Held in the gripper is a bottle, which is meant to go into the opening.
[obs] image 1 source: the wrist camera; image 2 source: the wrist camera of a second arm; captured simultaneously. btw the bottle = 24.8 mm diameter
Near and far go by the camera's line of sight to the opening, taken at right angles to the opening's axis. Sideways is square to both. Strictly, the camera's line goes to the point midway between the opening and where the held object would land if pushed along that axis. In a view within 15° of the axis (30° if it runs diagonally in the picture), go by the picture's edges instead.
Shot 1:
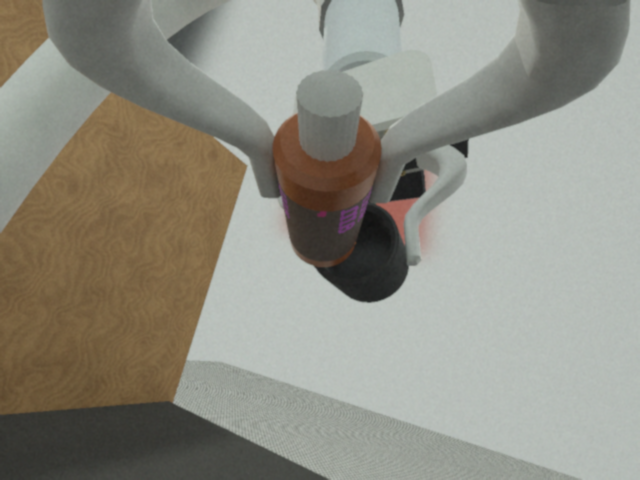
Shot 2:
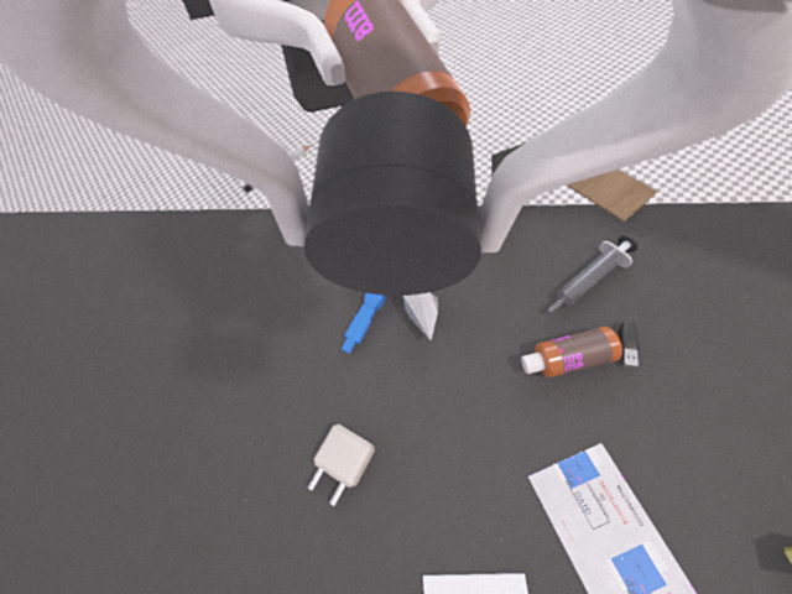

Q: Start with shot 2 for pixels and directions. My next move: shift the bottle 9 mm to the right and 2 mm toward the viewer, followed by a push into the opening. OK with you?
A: Not yet. That move goes the wrong way. Swing the bottle's back end 23 degrees to the right, pivoting on its leading end. Move the bottle 9 mm to the left and 2 mm toward the viewer. Then slide it straight in.
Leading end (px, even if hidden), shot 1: x=322, y=238
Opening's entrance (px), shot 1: x=351, y=241
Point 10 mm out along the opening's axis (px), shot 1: x=343, y=230
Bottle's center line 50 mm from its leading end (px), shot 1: x=327, y=146
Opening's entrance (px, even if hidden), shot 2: x=395, y=159
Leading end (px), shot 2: x=430, y=138
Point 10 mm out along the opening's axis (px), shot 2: x=396, y=129
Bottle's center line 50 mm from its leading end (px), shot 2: x=363, y=26
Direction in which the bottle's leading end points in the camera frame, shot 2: [0.38, 0.85, -0.37]
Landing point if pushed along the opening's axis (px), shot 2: x=430, y=166
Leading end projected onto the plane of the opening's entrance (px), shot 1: x=331, y=247
